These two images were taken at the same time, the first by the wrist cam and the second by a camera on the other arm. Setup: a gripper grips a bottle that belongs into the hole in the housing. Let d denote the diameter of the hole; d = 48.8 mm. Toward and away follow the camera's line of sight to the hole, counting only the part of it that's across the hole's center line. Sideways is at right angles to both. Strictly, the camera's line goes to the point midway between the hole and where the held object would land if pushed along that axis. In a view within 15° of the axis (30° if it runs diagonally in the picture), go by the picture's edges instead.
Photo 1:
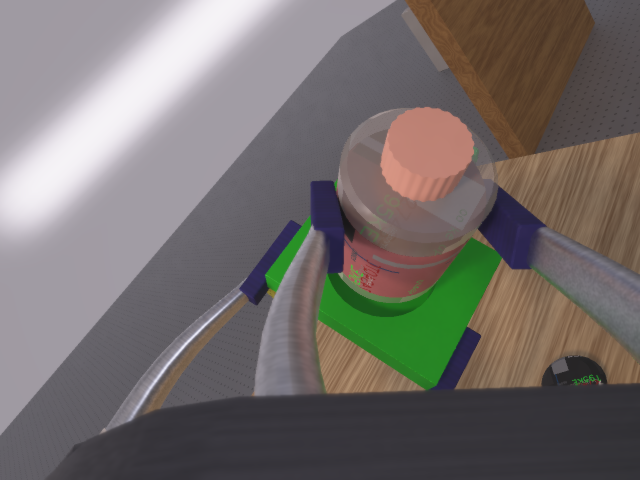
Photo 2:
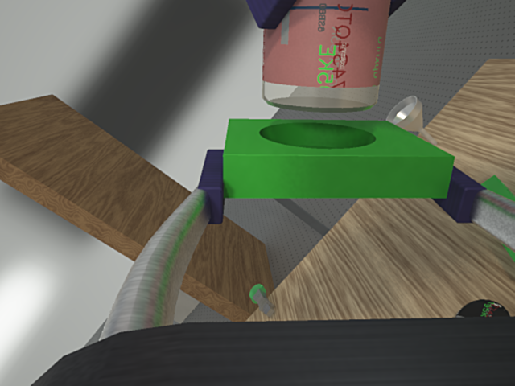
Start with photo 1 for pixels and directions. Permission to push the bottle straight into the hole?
Yes. It's lined up and straight, so guide it straight in.

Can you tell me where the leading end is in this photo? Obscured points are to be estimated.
x=387, y=248

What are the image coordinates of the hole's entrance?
x=382, y=261

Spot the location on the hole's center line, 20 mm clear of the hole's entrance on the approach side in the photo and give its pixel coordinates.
x=390, y=242

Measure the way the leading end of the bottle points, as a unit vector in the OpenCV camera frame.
[-0.04, 0.43, 0.90]

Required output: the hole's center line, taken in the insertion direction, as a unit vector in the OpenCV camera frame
[-0.04, 0.43, 0.90]

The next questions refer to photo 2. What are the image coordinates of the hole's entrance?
x=316, y=133

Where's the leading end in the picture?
x=318, y=103

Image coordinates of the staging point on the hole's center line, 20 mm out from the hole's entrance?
x=320, y=85

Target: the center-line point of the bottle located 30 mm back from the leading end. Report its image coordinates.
x=324, y=24

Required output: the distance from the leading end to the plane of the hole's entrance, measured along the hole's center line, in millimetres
12.6 mm

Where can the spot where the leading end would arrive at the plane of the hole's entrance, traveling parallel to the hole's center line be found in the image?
x=315, y=133

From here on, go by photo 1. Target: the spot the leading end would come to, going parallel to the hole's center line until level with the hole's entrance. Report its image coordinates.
x=382, y=260
